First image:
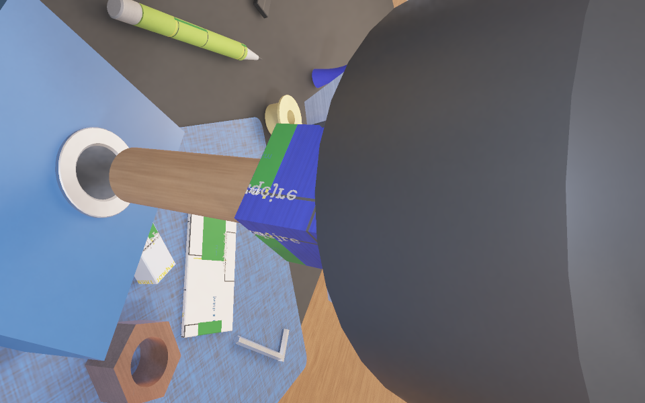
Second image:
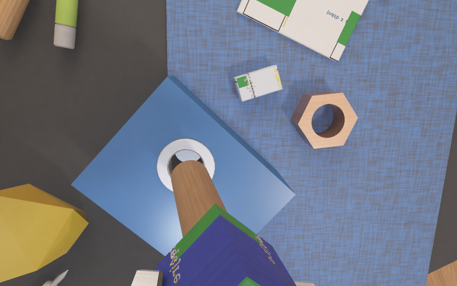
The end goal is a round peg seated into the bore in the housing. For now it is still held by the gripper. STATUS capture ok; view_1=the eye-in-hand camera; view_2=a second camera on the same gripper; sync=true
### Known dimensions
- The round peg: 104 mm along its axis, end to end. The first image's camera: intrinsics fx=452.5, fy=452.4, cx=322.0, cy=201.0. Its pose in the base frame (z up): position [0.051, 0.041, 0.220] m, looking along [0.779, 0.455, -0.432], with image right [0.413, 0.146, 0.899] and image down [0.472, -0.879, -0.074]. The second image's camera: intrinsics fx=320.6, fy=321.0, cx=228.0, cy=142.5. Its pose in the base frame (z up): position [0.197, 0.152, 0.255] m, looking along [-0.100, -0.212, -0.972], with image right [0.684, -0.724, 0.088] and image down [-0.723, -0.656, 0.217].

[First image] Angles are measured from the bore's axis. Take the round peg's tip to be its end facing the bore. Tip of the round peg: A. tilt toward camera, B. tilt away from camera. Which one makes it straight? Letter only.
A

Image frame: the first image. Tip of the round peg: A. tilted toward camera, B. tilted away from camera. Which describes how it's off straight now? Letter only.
B

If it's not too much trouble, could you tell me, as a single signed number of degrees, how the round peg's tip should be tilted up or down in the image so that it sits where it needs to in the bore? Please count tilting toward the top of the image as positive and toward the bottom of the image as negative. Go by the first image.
-10°

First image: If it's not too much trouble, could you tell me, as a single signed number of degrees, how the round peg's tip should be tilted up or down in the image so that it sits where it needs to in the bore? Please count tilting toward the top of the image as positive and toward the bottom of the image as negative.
-10°

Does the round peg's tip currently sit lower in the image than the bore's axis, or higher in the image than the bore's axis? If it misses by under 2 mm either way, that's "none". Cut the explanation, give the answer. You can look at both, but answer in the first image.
lower
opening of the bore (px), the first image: (102, 172)
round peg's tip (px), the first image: (134, 175)
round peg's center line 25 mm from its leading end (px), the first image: (181, 181)
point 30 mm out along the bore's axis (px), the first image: (159, 164)
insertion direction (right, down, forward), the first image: [-0.90, 0.07, 0.43]
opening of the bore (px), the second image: (186, 167)
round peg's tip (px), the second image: (189, 177)
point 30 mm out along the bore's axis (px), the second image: (183, 184)
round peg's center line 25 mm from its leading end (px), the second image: (197, 199)
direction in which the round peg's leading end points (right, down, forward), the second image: [-0.25, -0.32, 0.91]
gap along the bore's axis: 17.1 mm
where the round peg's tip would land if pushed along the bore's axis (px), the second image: (190, 168)
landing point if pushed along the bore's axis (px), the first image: (102, 179)

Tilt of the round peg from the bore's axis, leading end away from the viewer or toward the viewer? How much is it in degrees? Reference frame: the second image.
5 degrees toward
